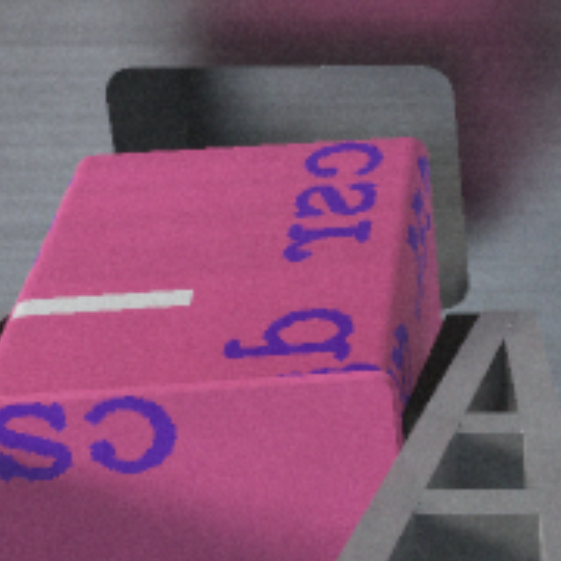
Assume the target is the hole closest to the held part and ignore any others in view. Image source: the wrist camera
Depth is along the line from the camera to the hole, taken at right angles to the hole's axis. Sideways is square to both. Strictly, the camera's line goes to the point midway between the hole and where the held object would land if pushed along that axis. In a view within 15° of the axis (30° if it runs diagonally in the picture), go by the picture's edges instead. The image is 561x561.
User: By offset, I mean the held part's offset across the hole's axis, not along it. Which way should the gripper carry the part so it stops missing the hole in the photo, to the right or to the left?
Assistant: It should carry it to the left.
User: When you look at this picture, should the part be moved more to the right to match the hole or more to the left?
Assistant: left
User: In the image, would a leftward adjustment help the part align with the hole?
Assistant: Yes
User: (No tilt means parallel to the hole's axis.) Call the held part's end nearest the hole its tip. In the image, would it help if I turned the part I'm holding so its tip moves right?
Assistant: Yes
